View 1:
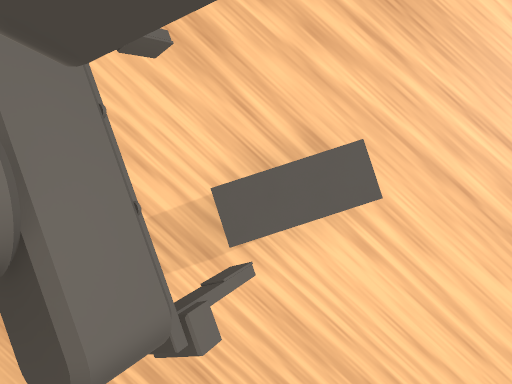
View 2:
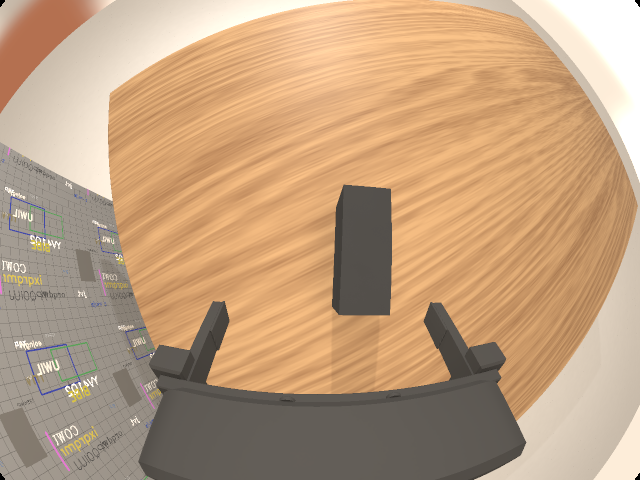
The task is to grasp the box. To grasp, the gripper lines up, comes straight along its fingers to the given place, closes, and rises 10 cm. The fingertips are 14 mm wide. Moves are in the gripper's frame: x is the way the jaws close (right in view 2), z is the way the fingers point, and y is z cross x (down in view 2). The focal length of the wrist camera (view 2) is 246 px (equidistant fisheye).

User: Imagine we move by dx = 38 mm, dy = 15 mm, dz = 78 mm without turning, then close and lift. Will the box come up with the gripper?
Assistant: Yes

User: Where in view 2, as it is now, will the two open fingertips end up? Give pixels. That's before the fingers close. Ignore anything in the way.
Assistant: [304, 262] and [428, 263]

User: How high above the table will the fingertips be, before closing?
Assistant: 48 mm
